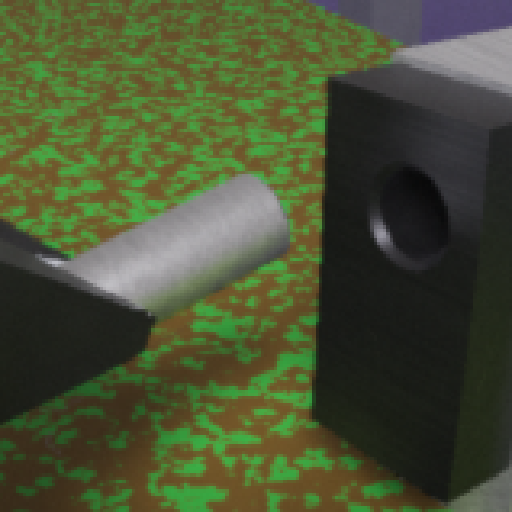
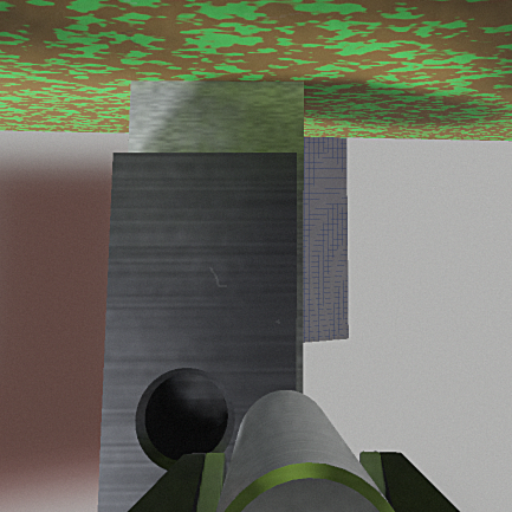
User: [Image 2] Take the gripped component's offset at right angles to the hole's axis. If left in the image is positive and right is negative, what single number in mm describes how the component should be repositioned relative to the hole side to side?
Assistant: +15.3 mm

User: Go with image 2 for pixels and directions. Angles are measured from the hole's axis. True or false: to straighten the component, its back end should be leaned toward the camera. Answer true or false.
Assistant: false

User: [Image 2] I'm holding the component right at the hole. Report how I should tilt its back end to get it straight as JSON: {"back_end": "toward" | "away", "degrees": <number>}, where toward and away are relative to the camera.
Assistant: {"back_end": "away", "degrees": 14}

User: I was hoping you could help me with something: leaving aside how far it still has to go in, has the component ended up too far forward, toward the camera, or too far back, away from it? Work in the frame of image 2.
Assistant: forward
